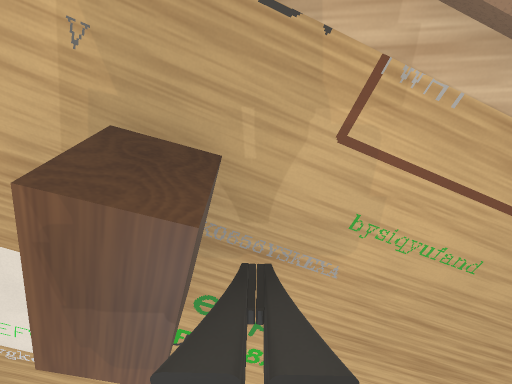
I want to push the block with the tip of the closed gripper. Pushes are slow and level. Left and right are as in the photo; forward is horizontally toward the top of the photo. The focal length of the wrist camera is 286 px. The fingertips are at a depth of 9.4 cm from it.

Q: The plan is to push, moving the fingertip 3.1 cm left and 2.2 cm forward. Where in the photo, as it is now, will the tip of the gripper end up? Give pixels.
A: (149, 214)

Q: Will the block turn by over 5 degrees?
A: Yes
